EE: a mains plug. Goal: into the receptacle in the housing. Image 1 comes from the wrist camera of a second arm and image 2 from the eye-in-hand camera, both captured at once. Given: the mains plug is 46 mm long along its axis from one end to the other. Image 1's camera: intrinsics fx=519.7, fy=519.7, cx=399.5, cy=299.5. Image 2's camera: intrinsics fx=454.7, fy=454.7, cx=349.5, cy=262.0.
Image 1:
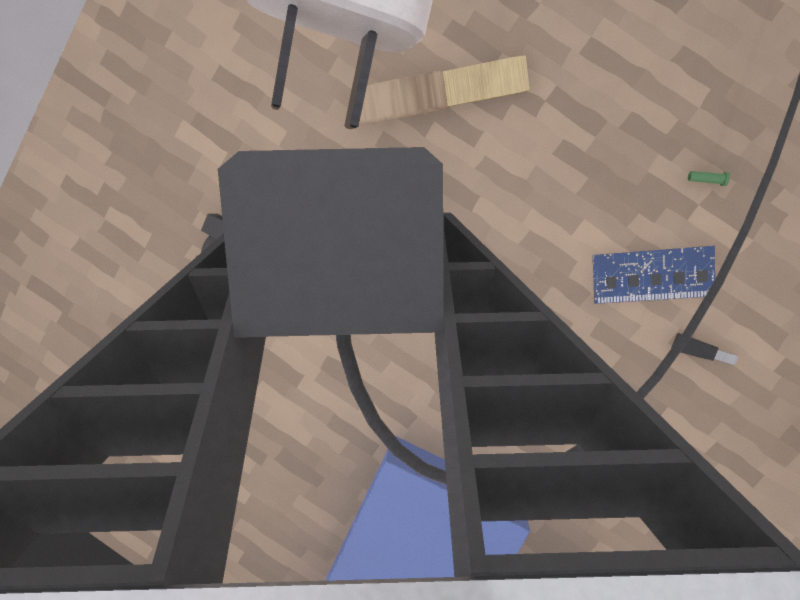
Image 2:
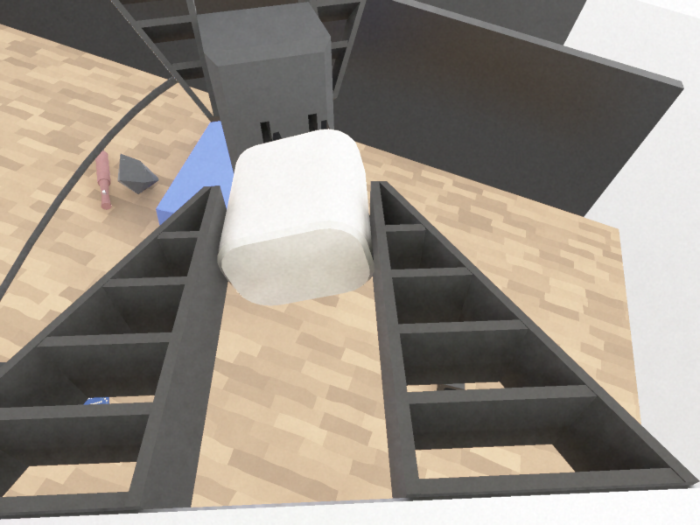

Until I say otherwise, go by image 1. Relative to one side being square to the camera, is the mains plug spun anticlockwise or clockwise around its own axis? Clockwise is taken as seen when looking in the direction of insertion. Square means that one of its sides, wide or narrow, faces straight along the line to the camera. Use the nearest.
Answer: anticlockwise

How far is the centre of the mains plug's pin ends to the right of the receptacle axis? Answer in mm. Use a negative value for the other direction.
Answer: -3

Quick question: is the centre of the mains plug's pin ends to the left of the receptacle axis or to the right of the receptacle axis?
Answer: left

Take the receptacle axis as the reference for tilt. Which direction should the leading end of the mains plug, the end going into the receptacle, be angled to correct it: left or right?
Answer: right

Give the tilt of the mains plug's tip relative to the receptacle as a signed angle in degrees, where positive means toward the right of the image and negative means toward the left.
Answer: -14°

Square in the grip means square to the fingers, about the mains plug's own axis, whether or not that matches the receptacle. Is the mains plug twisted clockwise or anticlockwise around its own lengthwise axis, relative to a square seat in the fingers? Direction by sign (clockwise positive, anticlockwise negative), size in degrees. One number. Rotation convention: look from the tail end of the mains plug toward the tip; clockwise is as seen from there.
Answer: -14

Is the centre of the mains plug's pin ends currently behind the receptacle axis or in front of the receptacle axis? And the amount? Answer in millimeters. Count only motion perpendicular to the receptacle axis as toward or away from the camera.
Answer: in front, 1 mm

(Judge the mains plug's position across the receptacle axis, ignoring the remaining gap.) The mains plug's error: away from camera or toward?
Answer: Toward the camera.

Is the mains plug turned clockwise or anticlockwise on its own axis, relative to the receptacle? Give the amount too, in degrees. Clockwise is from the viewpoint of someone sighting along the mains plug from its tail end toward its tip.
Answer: anticlockwise, 14°

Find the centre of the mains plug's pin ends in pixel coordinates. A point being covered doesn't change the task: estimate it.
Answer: (313, 118)

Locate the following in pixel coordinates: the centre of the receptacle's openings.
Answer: (331, 155)

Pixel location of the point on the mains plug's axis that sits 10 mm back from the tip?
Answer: (325, 55)

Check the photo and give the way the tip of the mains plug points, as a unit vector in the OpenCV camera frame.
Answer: [-0.23, 0.95, 0.22]

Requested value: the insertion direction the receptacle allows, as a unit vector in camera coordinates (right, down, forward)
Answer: [0.02, 0.97, 0.23]

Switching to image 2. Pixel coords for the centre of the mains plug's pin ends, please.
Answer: (303, 136)

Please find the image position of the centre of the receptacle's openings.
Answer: (290, 130)

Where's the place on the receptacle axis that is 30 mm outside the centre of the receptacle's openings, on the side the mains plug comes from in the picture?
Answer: (317, 201)

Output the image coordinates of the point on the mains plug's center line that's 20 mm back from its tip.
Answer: (301, 185)

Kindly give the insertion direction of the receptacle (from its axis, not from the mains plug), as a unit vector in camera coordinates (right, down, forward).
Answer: [-0.29, -0.72, 0.63]

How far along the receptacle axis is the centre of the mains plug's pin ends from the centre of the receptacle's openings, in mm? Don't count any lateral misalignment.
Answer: 6 mm

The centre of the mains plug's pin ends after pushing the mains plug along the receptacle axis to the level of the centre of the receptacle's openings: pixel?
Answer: (298, 123)

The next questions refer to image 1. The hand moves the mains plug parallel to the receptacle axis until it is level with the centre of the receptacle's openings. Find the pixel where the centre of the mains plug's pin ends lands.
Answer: (315, 155)
